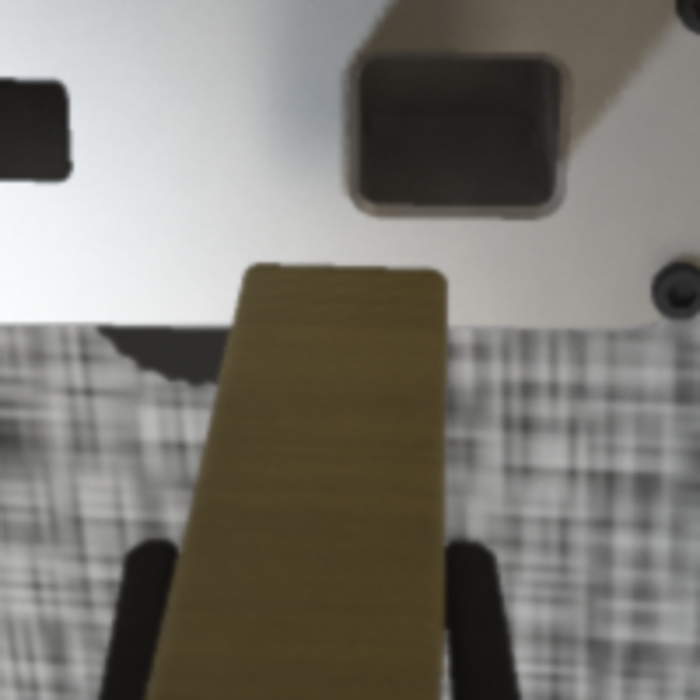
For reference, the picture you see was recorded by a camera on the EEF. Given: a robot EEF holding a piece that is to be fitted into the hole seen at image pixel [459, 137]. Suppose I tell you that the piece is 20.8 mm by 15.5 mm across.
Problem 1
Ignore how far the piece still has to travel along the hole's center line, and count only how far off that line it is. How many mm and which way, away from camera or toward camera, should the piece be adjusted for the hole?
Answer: 11.8 mm toward the camera.
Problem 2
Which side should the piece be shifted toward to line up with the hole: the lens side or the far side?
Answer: the lens side
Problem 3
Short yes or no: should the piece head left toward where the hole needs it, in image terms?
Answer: No
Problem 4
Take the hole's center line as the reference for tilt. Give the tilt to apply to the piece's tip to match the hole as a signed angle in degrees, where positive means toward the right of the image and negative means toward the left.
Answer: -3.3°
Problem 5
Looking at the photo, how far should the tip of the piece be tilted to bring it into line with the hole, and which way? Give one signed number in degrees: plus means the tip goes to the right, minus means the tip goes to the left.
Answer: -3.3°
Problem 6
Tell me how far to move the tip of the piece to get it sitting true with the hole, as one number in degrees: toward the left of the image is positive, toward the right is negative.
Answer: 3.3°
